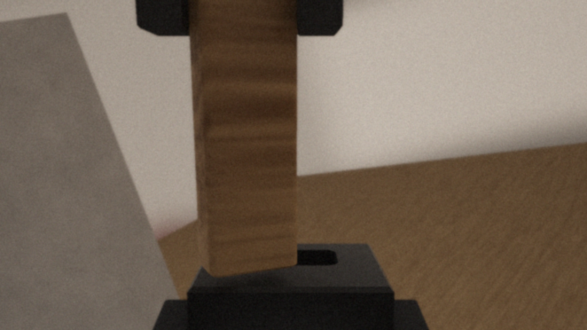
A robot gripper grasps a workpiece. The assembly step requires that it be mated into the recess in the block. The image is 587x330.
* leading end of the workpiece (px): (248, 265)
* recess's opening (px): (294, 257)
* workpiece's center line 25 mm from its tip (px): (245, 150)
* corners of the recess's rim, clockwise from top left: (253, 249), (334, 249), (339, 265), (249, 265)
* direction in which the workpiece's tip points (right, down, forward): [0.00, 0.97, 0.25]
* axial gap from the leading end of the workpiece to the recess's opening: 2.7 mm
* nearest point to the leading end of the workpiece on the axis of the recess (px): (294, 246)
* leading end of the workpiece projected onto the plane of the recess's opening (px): (248, 277)
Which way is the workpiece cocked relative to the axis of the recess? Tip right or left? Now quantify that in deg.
0 deg
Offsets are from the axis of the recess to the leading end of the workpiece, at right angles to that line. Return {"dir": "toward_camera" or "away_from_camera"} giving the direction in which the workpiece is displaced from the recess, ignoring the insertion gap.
{"dir": "toward_camera"}
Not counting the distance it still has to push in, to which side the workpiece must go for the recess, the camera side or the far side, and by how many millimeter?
To the far side, 14.5 mm.
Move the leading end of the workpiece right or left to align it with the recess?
right
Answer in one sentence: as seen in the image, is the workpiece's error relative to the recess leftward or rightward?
Its error is leftward.
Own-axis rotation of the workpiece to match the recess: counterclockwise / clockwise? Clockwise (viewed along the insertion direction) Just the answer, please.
clockwise
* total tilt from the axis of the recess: 0 deg
